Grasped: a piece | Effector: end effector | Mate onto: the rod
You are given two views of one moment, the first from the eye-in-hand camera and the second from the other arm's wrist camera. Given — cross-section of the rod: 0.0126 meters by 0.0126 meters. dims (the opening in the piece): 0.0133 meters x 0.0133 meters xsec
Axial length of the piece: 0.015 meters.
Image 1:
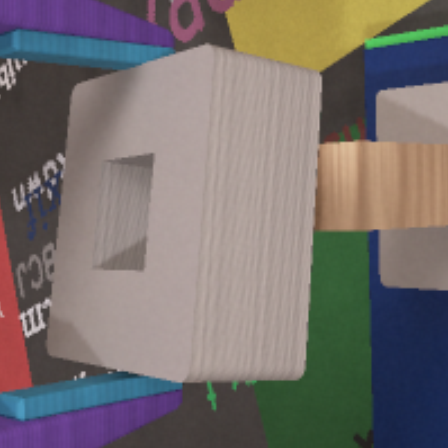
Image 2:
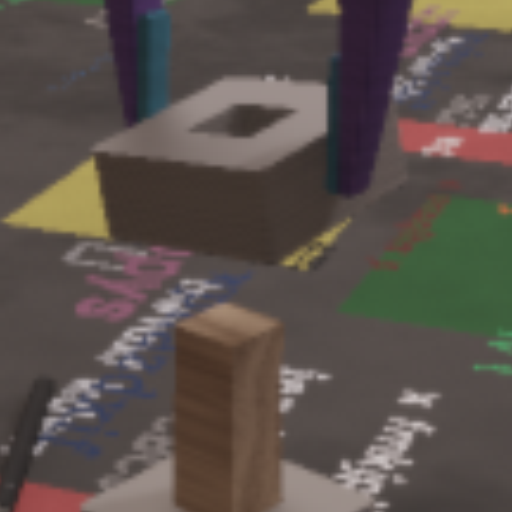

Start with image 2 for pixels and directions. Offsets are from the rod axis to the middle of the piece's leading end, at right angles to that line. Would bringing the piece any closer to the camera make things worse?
Yes

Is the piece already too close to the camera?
Yes

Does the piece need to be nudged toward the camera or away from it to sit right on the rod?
Away from it

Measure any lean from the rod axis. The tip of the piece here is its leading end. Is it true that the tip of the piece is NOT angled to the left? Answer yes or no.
yes

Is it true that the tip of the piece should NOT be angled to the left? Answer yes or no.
no

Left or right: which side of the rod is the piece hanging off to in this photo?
right

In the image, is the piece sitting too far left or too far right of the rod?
Right

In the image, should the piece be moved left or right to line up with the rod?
Left
